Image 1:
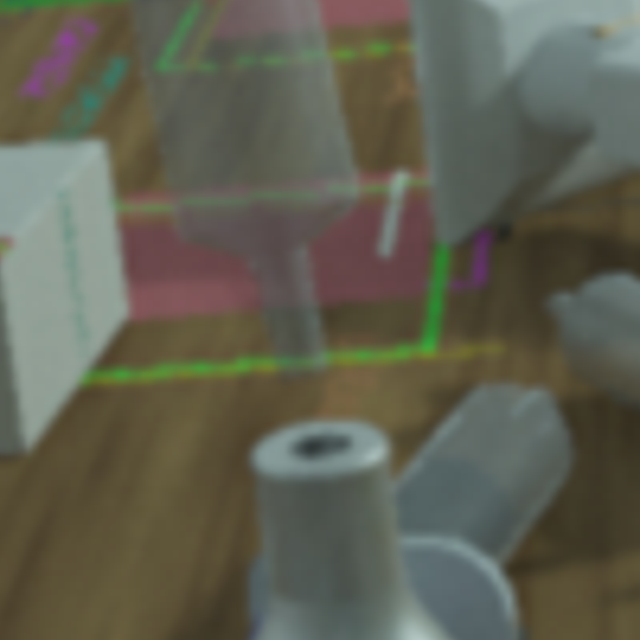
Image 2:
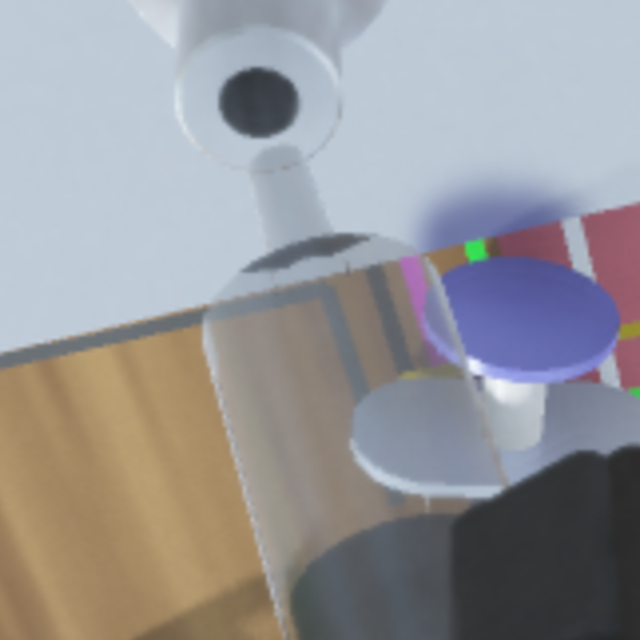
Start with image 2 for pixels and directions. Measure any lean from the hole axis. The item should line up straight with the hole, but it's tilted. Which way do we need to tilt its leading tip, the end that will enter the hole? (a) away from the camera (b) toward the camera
a
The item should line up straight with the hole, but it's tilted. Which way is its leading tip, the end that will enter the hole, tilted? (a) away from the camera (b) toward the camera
b
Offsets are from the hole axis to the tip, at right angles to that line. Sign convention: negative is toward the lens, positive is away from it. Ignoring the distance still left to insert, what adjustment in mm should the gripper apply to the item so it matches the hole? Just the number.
-1.4
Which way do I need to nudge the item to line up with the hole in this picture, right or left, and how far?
Left, 1.2 mm
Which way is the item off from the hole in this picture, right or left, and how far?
Right, 1.2 mm
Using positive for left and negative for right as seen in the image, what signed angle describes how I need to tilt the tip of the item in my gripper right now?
-12°
